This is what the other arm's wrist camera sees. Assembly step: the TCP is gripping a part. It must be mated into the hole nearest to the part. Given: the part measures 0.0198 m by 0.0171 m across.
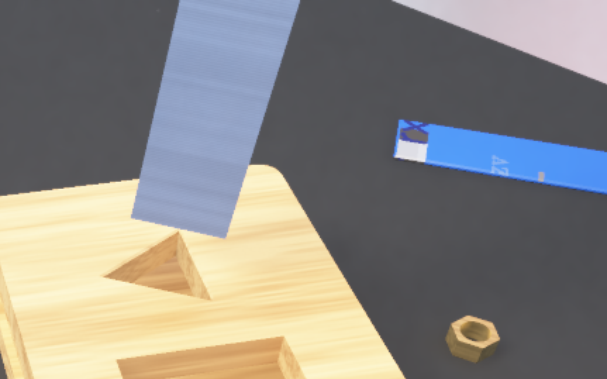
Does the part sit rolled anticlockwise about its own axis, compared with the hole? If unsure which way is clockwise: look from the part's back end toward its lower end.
Yes

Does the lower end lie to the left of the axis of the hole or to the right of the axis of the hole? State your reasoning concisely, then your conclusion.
Lower end at [181, 211], hole at [164, 267]
Gap along the axis ≈ 14.5 mm
Pushed straight in, it lands at [173, 265]
Its miss has a component of 8.8 px to the right
Scale that way ≈ 4.66 px/mm
Offset = 8.8 / 4.66 = 1.9 mm
Answer: Right

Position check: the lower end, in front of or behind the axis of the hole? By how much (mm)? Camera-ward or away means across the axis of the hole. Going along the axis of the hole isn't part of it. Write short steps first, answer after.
Lower end at [181, 211], hole at [164, 267]
Gap along the axis ≈ 14.5 mm
Pushed straight in, it lands at [173, 265]
Its miss has a component of 2.7 px away from the viewer
Scale that way ≈ 2.98 px/mm
Offset = 2.7 / 2.98 = 0.9 mm
Answer: Behind, 0.9 mm

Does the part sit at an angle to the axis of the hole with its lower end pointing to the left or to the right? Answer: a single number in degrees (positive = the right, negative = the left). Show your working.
Lower end at [181, 211]
30 mm back along its center line: [215, 85]
If it were straight, that would be at [199, 83]
The difference has a component of 16.0 px to the right
At about 5.39 px/mm, that's 16.0 / 5.39 = 3.0 mm
Its back end leans asin(3.0 / 30) = 6° that way, so its lower end points to the left
Answer: -6
